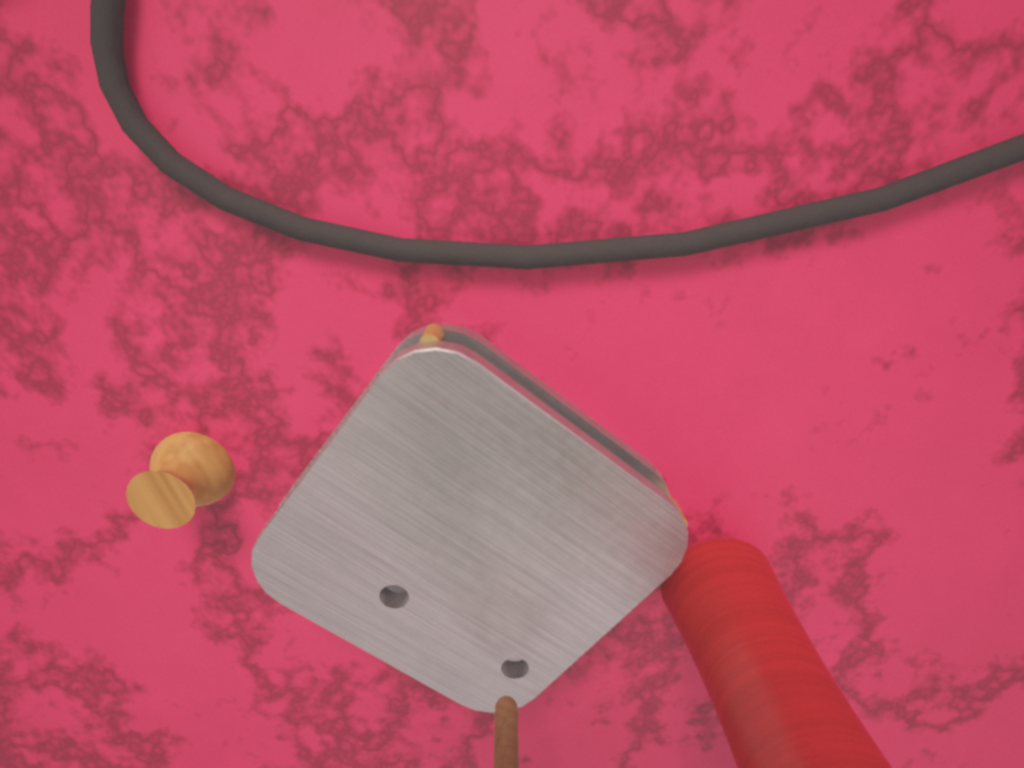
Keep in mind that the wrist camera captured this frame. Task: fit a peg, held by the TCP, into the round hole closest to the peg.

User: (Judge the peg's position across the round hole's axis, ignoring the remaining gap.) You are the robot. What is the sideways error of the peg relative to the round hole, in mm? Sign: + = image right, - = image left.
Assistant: -2.7 mm
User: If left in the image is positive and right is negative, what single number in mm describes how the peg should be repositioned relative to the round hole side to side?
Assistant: -2.7 mm
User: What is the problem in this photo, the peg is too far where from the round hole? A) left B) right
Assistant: A
